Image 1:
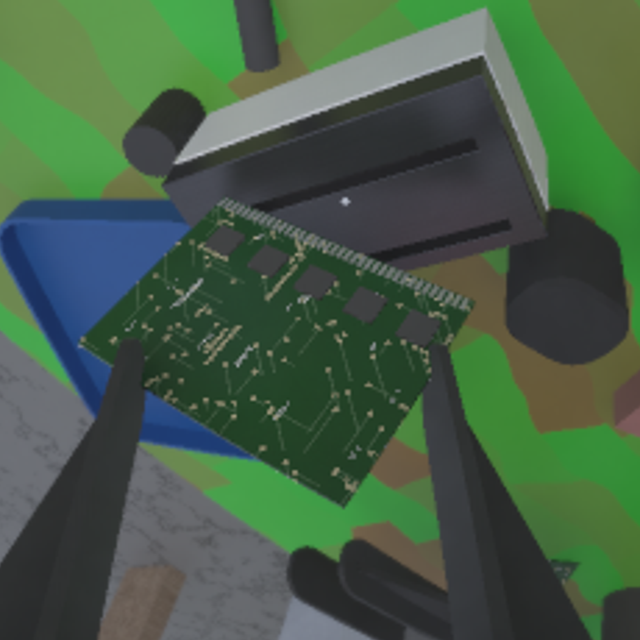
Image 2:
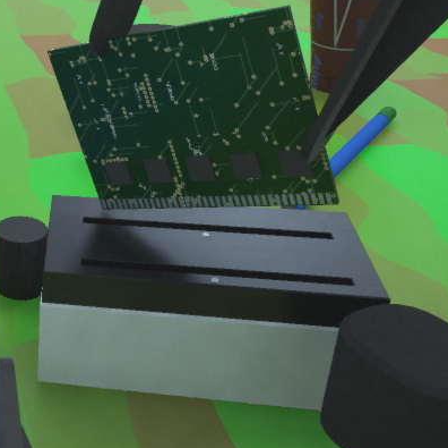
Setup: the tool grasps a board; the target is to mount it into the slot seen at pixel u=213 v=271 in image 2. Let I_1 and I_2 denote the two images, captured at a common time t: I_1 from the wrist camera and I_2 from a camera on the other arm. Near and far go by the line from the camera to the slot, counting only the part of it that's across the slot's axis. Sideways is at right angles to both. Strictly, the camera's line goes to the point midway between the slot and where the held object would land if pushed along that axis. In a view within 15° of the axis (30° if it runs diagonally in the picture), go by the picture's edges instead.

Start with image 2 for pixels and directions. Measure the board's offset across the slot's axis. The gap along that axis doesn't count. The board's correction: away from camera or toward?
Toward the camera.
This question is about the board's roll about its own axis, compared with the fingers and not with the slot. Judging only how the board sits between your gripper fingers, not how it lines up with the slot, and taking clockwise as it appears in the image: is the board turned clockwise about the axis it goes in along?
No
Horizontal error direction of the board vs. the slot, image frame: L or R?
L
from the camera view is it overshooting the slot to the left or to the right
to the left
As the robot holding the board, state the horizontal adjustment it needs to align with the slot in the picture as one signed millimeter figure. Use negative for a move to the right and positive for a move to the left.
-3.4 mm
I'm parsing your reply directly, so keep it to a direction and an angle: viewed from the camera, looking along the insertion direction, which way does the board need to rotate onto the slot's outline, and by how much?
counterclockwise 27°
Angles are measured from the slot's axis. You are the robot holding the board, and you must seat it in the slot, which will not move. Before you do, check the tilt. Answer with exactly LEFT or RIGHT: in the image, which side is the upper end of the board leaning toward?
LEFT
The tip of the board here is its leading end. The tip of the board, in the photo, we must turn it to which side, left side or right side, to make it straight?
left
